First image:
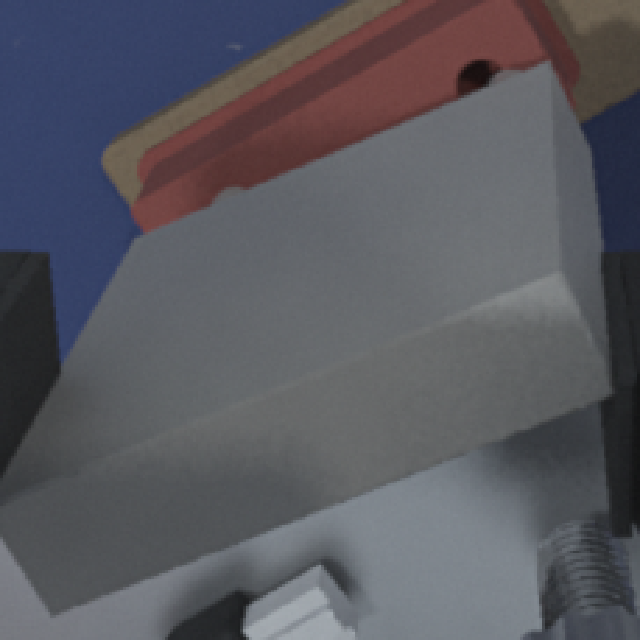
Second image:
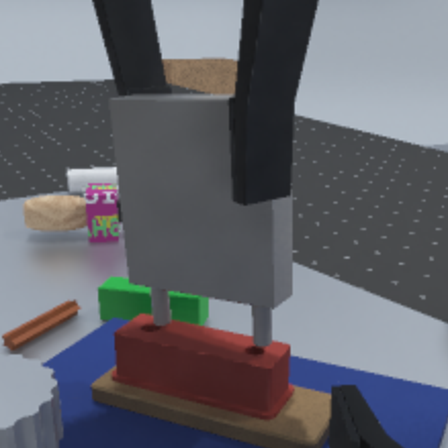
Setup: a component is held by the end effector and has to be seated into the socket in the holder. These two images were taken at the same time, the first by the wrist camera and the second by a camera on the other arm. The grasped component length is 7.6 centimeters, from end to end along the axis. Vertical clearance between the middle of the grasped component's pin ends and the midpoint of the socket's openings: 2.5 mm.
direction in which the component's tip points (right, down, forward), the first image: [0.00, -0.33, 0.95]
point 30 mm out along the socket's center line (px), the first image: (339, 243)
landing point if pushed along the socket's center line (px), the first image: (373, 143)

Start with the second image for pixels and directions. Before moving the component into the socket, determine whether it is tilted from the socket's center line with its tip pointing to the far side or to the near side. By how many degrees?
near side, 2°

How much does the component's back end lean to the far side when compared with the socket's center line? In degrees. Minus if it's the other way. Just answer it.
2
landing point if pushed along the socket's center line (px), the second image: (210, 339)
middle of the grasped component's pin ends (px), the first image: (372, 149)

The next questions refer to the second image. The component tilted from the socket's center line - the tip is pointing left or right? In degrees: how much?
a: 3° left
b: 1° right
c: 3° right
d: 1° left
c

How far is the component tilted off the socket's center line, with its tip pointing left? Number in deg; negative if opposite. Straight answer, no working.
-3
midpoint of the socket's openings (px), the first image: (352, 159)

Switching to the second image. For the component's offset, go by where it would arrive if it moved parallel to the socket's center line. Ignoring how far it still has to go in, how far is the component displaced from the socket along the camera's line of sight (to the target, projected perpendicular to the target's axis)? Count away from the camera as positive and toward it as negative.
-1.2 mm
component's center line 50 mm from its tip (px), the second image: (201, 185)
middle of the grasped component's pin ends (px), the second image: (210, 333)
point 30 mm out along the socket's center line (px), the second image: (199, 254)

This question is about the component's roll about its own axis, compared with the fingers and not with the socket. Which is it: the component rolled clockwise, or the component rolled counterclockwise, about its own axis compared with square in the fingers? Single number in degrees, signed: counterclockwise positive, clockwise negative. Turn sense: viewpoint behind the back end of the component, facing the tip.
24

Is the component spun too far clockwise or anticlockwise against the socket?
clockwise

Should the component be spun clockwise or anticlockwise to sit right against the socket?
anticlockwise
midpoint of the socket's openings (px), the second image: (200, 338)

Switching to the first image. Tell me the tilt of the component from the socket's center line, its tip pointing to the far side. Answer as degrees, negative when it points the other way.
-2

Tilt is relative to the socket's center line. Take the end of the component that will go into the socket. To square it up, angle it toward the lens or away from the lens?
Away from the lens
